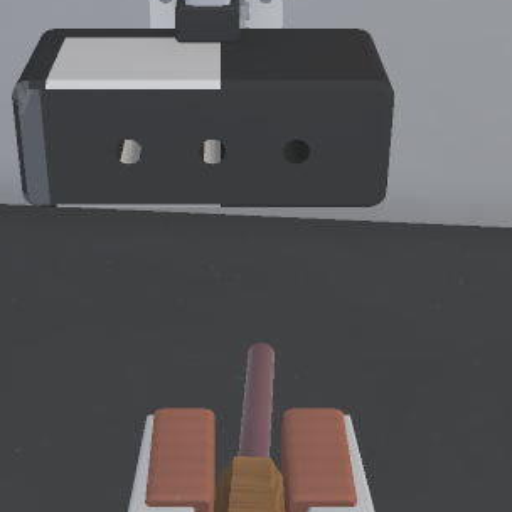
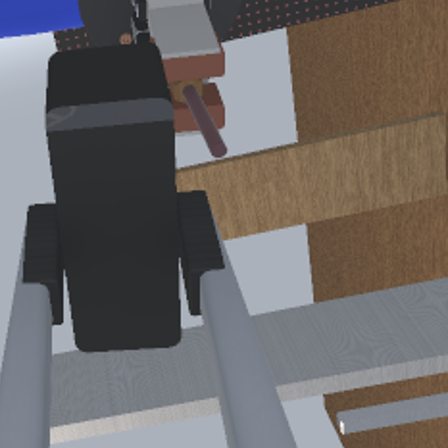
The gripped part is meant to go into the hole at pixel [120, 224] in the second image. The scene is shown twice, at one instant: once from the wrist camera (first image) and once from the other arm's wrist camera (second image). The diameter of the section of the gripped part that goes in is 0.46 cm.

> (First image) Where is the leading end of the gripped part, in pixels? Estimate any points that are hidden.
x=261, y=352
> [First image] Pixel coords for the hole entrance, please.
x=296, y=151
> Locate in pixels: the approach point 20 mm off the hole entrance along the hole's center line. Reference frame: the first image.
x=304, y=206
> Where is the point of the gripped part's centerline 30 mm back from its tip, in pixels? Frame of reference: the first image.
x=253, y=461
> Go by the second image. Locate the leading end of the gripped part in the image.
x=219, y=152
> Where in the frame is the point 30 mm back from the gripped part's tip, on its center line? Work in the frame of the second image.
x=192, y=98
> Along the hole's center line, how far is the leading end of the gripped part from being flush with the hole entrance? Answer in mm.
21.1 mm
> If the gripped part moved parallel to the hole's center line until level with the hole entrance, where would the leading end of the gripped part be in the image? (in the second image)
x=232, y=194
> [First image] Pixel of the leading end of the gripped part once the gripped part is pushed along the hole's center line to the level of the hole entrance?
x=258, y=284
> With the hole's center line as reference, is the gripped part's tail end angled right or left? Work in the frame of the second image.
Left
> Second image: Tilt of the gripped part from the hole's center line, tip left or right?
Right
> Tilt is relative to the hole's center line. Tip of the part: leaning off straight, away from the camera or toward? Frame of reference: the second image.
Away
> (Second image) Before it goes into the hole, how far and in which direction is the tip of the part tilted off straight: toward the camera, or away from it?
5° away from the camera
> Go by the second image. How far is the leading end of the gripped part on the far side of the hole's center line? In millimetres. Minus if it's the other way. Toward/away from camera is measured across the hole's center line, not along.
-2.9
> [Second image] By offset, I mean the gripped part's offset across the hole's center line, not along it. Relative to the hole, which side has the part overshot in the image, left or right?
Right
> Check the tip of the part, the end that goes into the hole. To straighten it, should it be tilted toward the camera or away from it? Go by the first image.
Toward the camera
